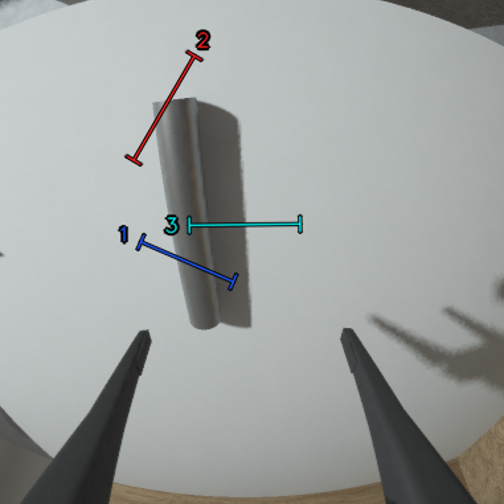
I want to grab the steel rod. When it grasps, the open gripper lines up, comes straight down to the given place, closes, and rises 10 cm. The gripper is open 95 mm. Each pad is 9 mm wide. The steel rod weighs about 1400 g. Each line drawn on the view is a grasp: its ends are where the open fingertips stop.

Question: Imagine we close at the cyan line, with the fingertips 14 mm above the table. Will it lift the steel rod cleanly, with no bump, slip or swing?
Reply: No
